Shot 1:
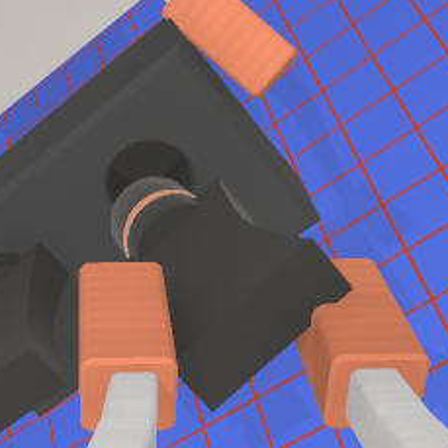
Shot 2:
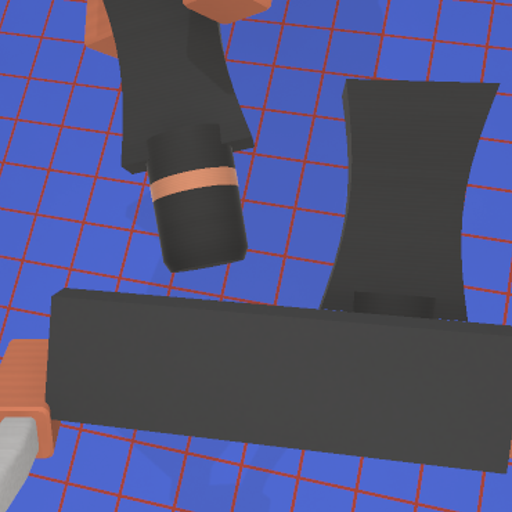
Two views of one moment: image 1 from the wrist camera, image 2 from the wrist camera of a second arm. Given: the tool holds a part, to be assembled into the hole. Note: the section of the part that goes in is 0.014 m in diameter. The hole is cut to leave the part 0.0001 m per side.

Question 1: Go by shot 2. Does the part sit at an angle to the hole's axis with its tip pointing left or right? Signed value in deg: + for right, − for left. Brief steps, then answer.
Tip at [207, 266]
30 mm back along its center line: [175, 77]
If it were straight, that would be at [224, 74]
The difference has a component of 48.9 px left
At about 6.33 px/mm, that's 48.9 / 6.33 = 7.7 mm
Its tail end leans asin(7.7 / 30) = 15° that way, so its tip points right
=> 15
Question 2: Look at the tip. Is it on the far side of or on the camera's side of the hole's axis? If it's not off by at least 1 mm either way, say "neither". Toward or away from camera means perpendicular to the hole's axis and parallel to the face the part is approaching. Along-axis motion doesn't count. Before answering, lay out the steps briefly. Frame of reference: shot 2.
Shot 2: tip at [207, 266], hole at [187, 298]
Shot 1: tip at [150, 217], hole at [150, 183]
Let g be the gap along the axis, d the offset away from shot 2's camera, and s the offset to the right in shot 2
s ≈ 2.7 mm
In shot 2 it looks 5.4 mm out along the axis: 1.0 g = 5.4
In shot 1 it looks 5.3 mm out along the axis: 0.4 g + 0.72 d + 0.56 s = 5.3
Solving: g = 5.4 mm, d = 2.3 mm
=> far side
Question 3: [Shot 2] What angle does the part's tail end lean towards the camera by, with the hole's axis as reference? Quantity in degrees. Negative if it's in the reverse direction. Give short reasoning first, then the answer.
If it were straight, the part would be seen about 93° from end-on
It's seen about 93° from end-on
Its tail end leans 93 - 93 = 0°
=> 0
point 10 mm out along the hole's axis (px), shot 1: [154, 209]
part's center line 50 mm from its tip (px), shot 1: [259, 325]
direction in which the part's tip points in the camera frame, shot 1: [-0.17, -0.33, 0.93]
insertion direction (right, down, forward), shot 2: [-0.08, 0.99, 0.12]
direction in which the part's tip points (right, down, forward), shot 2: [0.18, 0.98, 0.10]
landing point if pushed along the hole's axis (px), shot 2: [204, 299]
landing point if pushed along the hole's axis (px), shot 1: [148, 203]
